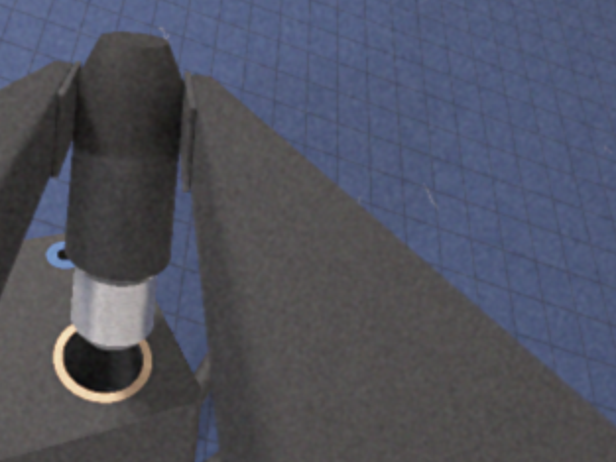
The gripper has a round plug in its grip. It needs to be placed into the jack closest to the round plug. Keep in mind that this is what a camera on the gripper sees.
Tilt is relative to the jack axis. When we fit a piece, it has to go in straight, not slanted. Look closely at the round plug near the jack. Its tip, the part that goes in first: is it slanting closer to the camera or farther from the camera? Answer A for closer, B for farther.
A

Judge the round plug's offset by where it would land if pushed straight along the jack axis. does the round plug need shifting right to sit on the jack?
no

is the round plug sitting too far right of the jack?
yes

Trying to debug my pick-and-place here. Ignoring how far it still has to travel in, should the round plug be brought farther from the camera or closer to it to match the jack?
Farther

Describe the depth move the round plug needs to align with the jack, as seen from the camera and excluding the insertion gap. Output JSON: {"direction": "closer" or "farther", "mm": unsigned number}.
{"direction": "farther", "mm": 2}

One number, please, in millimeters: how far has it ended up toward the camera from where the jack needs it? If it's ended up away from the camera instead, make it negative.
+2 mm
